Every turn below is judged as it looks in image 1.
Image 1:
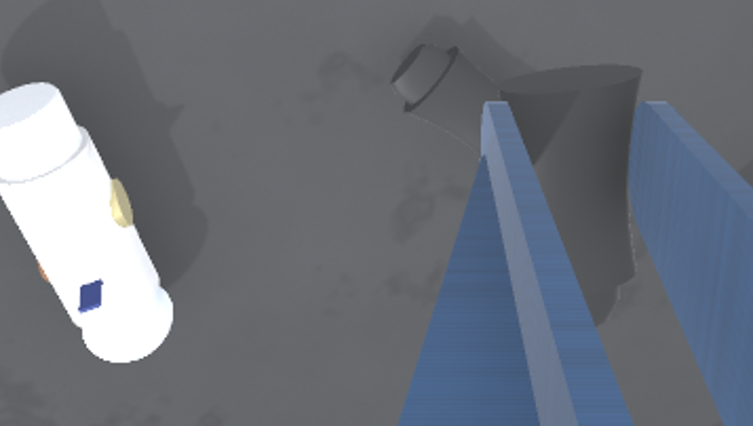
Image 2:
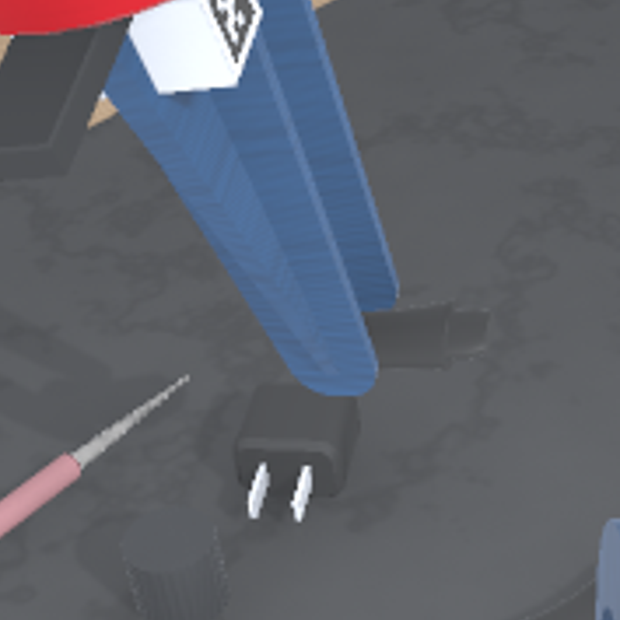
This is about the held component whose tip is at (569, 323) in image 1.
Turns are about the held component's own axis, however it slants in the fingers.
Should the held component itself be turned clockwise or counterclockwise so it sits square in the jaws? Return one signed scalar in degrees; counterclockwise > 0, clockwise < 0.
-13

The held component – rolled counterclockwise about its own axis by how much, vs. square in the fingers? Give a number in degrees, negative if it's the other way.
13
